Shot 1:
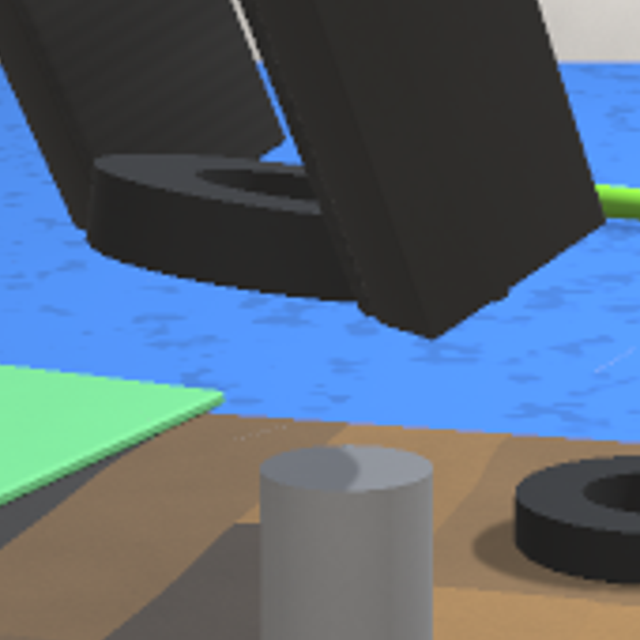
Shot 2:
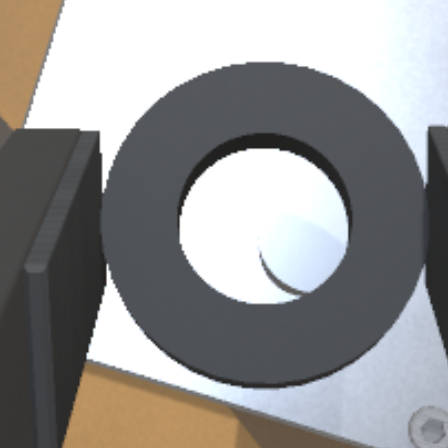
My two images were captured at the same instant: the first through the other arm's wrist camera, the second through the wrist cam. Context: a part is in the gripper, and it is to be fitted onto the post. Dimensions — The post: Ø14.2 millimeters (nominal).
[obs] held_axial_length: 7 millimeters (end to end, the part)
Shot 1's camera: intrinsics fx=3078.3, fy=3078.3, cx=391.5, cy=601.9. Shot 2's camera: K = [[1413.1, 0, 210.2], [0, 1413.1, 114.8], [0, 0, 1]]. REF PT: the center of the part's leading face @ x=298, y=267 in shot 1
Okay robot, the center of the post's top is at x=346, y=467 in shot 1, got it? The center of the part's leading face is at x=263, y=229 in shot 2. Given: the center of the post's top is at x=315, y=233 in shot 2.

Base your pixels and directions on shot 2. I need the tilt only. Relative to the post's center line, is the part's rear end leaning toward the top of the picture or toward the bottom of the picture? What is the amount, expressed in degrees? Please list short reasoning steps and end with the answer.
Lower end at x=263, y=229
10 mm back along its center line: x=265, y=209
If it were straight, that would be at x=263, y=223
The difference has a component of 14.1 px toward the top of the picture
At about 9.63 px/mm, that's 14.1 / 9.63 = 1.5 mm
Its rear end leans asin(1.5 / 10) = 9° that way, so its lower end points toward the bottom of the picture
So: 9° up
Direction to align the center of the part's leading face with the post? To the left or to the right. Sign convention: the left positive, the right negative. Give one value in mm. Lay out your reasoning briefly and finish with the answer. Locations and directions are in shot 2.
Lower end at x=263, y=229, post at x=315, y=233
Gap along the axis ≈ 15.6 mm
Pushed straight on, it lands at x=264, y=237
Its miss has a component of 52.0 px to the left
Scale that way ≈ 8.24 px/mm
Offset = 52.0 / 8.24 = 6.3 mm
So: -6.3
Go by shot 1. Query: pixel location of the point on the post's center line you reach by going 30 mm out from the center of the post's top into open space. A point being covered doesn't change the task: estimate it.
x=344, y=100
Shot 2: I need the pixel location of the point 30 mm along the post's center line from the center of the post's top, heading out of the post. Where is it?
x=326, y=216
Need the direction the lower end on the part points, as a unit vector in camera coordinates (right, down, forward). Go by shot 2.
[0.02, 0.28, 0.96]
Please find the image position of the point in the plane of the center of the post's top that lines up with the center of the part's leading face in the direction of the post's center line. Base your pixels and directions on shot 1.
x=299, y=451
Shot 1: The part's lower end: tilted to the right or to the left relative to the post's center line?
left
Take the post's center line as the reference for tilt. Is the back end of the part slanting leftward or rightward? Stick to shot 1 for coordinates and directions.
It slants rightward.
